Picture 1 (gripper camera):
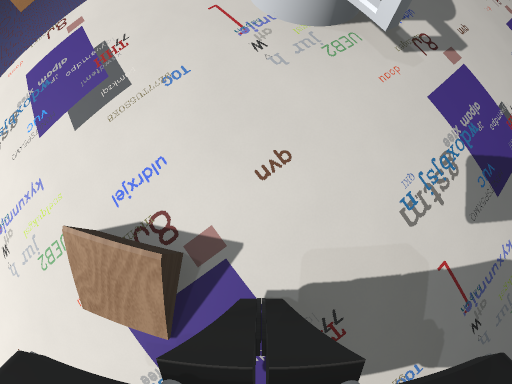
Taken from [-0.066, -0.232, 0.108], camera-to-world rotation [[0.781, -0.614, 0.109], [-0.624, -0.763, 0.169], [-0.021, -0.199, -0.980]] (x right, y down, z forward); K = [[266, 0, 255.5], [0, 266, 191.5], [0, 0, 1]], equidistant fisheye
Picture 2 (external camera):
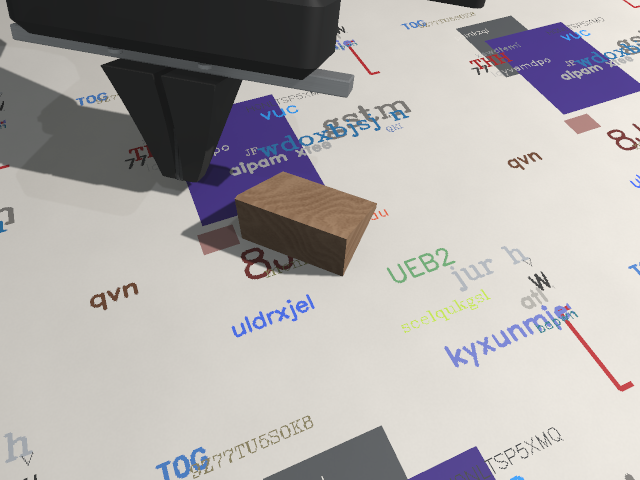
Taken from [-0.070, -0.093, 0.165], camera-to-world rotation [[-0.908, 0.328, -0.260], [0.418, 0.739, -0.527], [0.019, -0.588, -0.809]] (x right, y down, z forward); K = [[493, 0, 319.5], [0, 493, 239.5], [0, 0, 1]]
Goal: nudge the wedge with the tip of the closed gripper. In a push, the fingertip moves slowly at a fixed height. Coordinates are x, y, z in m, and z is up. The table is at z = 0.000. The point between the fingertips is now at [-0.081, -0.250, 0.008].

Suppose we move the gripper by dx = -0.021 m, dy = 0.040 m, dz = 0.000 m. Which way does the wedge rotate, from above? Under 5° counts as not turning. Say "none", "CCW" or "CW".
CCW
